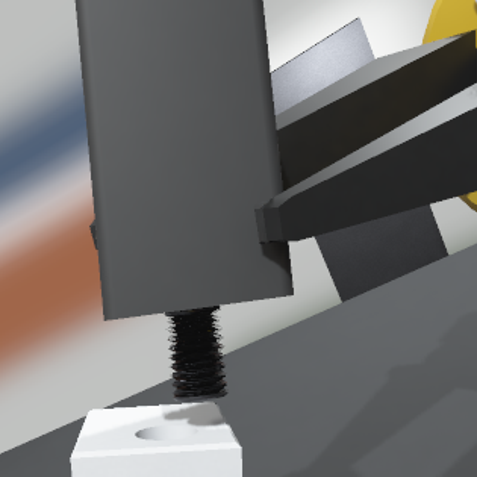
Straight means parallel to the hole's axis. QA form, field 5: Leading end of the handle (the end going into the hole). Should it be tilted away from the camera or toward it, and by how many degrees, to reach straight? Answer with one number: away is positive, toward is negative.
3°
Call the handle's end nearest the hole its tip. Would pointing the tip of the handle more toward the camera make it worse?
Yes
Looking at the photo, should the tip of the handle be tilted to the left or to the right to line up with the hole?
To the left.
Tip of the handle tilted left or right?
Right
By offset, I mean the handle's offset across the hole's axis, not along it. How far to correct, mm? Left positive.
5 mm
